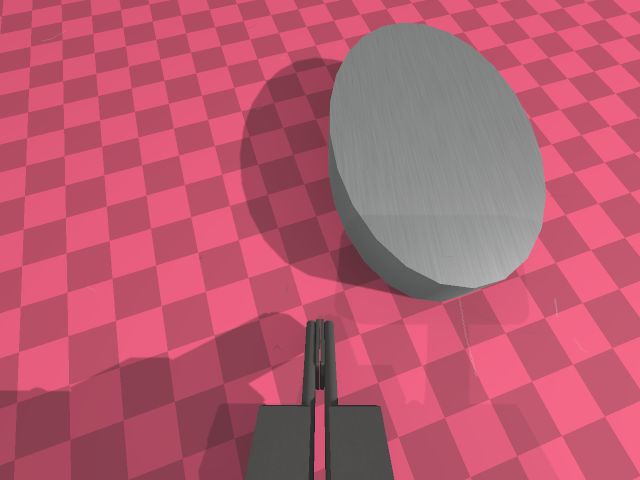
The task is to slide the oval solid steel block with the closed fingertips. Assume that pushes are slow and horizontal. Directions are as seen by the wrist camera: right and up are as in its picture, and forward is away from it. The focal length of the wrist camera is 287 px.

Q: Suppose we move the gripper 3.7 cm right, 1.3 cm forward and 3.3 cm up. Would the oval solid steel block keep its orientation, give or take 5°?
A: No.
